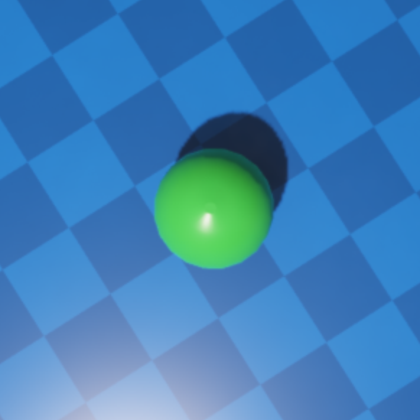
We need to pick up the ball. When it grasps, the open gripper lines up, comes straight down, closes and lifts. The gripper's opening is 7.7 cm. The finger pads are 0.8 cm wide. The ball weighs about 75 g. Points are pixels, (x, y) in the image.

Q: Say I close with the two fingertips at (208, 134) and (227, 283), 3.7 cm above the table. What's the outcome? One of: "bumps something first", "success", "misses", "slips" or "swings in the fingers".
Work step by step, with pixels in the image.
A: Way in: clear.
The fingers overlap it by 2.5 cm from their tips.
Width at the pads: 5.9 cm
Once gripped, the pads press on it about 10° from head-on.
Weight: about 75 g
Center of mass: (214, 208), 0.2 cm horizontally from the middle of where it's gripped
The pads can hold that.
Answer: success
